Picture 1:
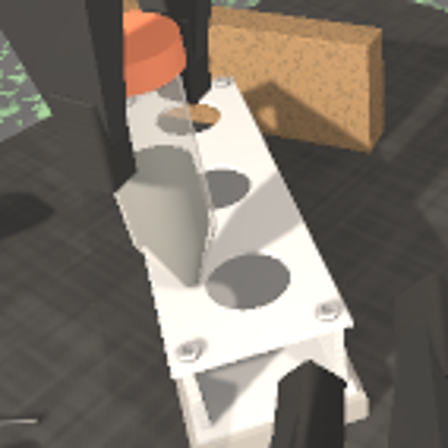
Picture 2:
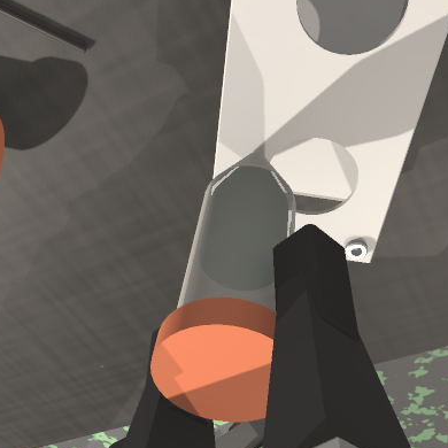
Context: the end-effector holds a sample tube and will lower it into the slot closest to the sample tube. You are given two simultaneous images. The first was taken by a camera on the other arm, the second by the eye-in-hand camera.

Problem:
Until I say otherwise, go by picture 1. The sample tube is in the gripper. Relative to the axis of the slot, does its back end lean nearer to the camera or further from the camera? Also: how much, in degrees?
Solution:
0 degrees
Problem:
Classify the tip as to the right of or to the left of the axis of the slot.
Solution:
Left
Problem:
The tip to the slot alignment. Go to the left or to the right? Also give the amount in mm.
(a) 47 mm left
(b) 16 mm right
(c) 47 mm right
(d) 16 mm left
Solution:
b
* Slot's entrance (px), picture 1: (248, 278)
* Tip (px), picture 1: (191, 282)
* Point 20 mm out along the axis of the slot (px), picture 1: (237, 226)
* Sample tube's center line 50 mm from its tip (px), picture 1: (144, 131)
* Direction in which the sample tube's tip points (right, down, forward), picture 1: [0.03, 0.69, 0.72]
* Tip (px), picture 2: (255, 161)
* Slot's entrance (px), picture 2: (312, 178)
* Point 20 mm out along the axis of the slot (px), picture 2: (312, 223)
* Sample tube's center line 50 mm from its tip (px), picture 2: (237, 290)
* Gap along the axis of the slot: 1 mm
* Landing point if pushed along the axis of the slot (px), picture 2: (256, 159)
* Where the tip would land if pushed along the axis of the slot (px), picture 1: (192, 285)
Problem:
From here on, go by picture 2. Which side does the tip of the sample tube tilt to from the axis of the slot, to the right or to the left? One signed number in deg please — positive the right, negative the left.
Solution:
0
